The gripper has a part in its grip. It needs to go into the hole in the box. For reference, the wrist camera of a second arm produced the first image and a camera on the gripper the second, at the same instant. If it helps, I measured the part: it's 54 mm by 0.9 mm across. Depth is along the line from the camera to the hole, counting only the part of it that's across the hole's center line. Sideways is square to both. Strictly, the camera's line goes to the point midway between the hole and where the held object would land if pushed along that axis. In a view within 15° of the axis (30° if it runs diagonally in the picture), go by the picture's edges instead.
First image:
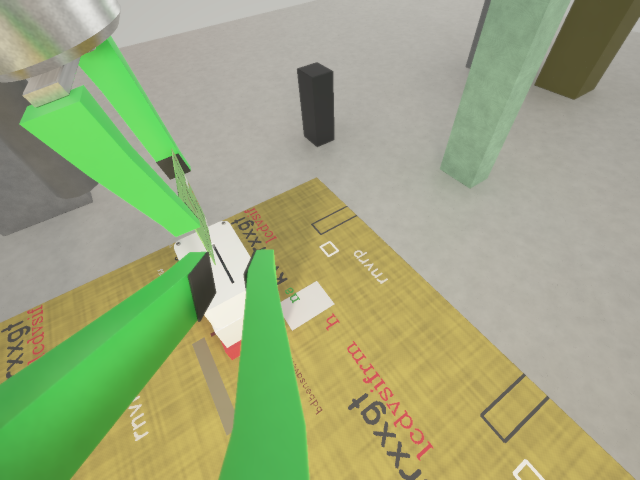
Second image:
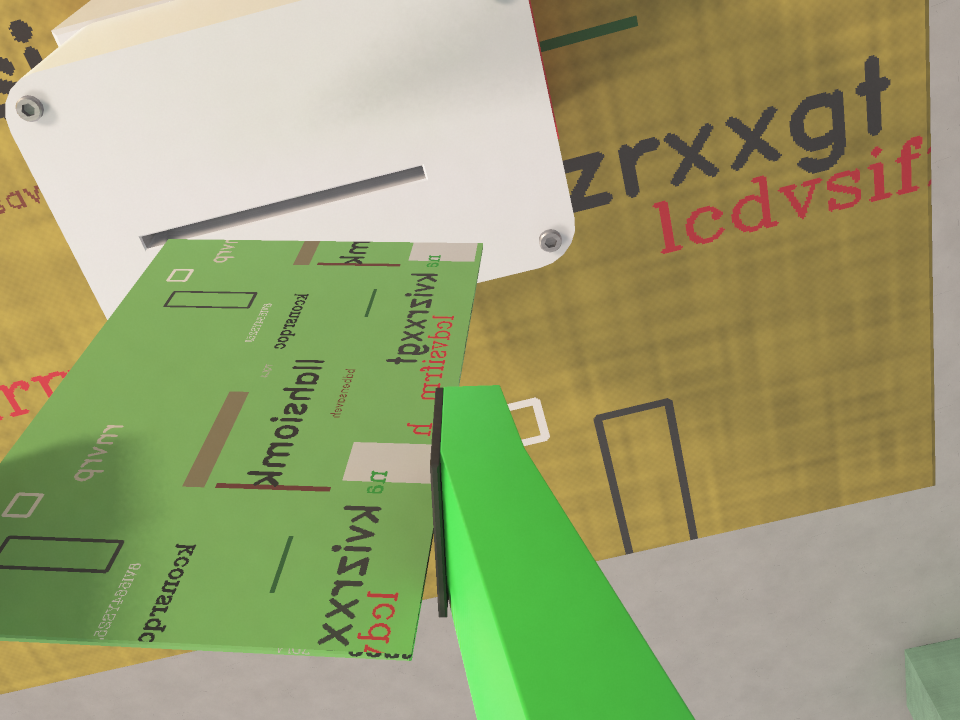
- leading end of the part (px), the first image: [210, 241]
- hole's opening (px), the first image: [222, 262]
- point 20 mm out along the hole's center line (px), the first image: [215, 249]
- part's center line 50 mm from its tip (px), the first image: [192, 206]
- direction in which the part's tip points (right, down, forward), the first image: [-0.02, 0.54, 0.84]
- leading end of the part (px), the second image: [324, 242]
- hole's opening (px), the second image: [282, 208]
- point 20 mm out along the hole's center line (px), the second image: [268, 254]
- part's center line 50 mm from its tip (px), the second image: [241, 422]
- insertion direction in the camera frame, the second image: [-0.05, -0.52, 0.85]
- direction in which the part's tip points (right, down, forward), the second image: [0.08, -0.56, 0.83]
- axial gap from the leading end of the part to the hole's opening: 22.3 mm
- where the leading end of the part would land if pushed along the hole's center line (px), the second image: [334, 192]
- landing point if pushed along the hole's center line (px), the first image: [218, 255]
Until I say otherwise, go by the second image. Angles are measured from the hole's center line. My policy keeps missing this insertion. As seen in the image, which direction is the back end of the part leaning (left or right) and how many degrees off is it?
Left, 7 degrees
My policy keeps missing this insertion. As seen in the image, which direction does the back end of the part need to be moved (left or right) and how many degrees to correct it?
Right, 7 degrees
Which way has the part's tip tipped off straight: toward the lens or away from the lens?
Toward the lens, by 4°.
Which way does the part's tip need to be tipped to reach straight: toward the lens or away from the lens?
Away from the lens, by 4°.
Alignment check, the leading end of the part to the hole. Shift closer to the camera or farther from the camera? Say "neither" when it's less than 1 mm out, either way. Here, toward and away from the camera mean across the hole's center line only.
farther
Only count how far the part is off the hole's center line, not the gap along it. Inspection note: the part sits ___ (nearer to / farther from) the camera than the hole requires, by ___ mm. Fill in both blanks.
Nearer to, 5.9 mm
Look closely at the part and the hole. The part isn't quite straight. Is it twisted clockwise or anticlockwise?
clockwise
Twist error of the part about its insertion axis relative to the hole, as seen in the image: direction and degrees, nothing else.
clockwise 12°
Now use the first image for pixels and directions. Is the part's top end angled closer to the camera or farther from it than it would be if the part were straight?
It's angled closer to the camera.
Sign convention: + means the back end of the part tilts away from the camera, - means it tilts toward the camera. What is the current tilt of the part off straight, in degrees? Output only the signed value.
-8
